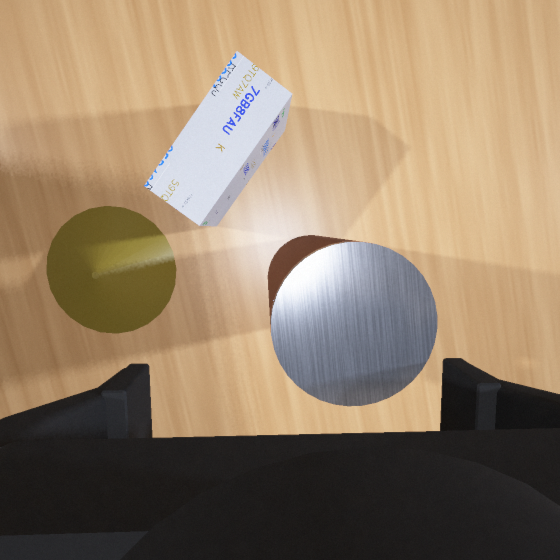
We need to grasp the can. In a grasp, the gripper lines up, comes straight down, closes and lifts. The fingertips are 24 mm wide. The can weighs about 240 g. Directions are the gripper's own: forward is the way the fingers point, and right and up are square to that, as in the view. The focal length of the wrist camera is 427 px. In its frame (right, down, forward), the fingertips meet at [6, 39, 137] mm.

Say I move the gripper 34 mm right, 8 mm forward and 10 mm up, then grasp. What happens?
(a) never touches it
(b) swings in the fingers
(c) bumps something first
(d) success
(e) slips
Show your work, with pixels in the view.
Open fingertips: [260, 363] and [530, 358]
Their height above the table: 126 mm
Way in: clear.
The fingers overlap it by 8 mm from their tips.
Width at the pads: 53 mm
Once gripped, the pads press on it about 10° from head-on.
Weight: about 240 g
Center of mass: [324, 293], 14 mm horizontally from the middle of where it's gripped
The pads can hold that.
Answer: d
